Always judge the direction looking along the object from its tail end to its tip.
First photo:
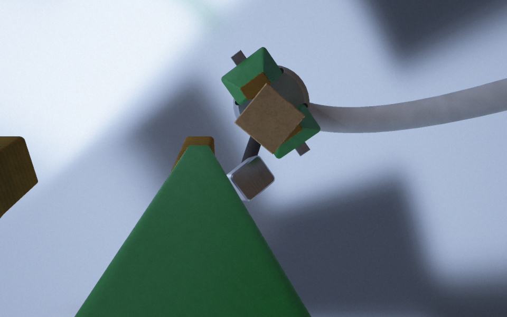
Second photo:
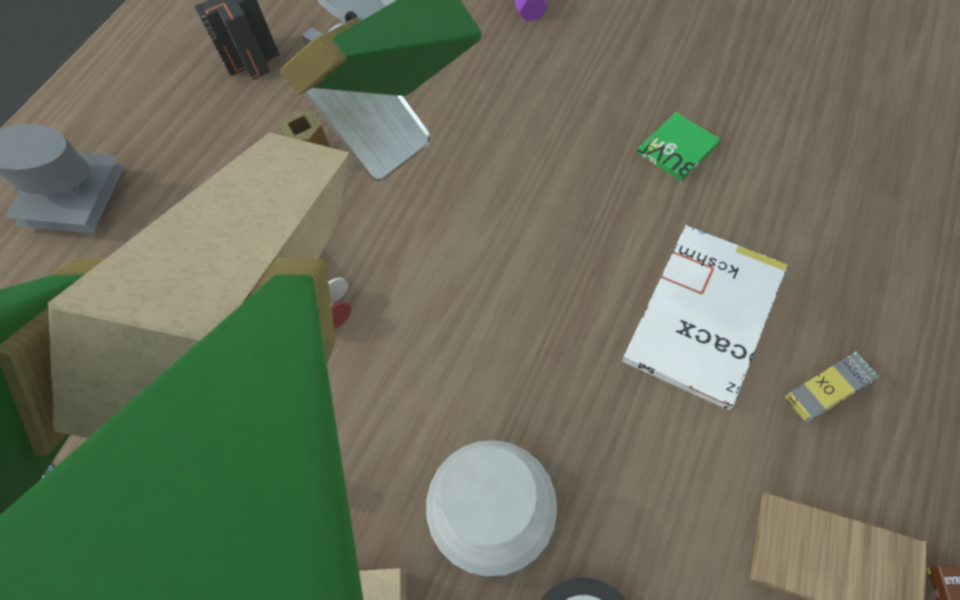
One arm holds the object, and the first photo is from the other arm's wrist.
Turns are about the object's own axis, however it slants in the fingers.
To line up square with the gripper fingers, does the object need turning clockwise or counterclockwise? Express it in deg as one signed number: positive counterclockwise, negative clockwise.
+15
